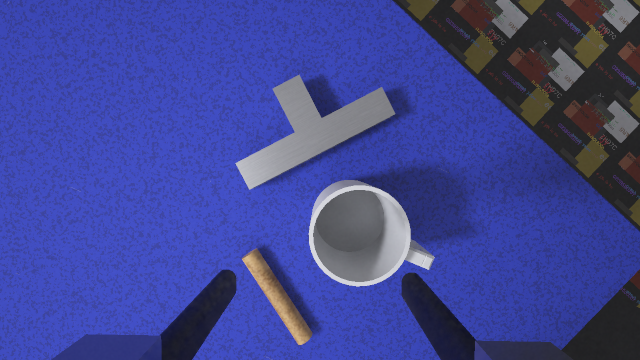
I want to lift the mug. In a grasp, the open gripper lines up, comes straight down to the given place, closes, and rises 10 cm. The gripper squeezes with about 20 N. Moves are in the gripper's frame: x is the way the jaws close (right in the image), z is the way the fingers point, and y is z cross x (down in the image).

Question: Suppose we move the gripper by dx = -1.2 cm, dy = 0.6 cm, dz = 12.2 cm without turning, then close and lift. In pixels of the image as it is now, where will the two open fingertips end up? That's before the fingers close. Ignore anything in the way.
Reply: (260, 236) and (350, 237)

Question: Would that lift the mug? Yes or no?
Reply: Yes

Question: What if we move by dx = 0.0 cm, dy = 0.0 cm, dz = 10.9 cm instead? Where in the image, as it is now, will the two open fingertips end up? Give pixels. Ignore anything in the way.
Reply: (272, 233) and (367, 235)

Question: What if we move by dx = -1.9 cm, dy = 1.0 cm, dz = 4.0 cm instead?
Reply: (223, 274) and (352, 276)
